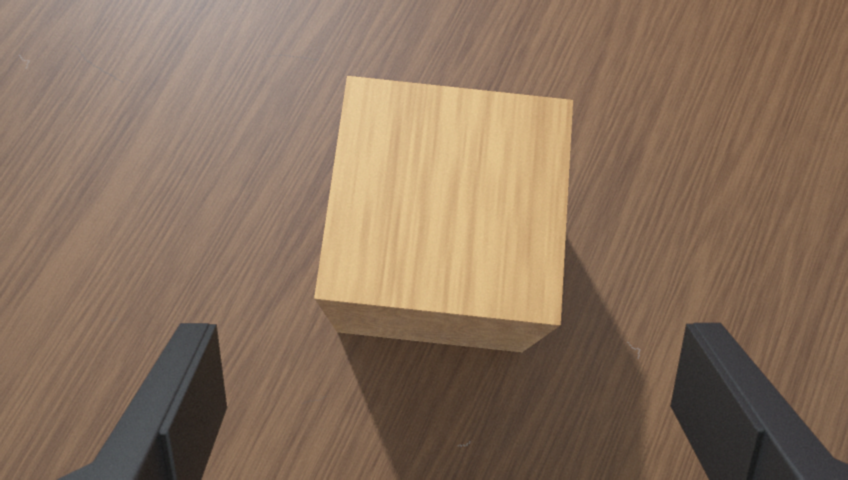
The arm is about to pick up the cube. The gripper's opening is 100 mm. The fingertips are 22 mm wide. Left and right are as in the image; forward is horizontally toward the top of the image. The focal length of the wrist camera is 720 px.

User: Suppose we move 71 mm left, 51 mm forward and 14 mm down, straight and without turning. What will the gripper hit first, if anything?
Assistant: The cube

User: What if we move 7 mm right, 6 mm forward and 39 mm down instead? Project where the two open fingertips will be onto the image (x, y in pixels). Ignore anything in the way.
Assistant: [284, 355] and [648, 354]

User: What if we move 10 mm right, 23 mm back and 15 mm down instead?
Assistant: [275, 473] and [704, 470]

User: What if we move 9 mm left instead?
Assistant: [182, 366] and [638, 365]

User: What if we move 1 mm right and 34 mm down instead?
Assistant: [257, 378] and [632, 377]
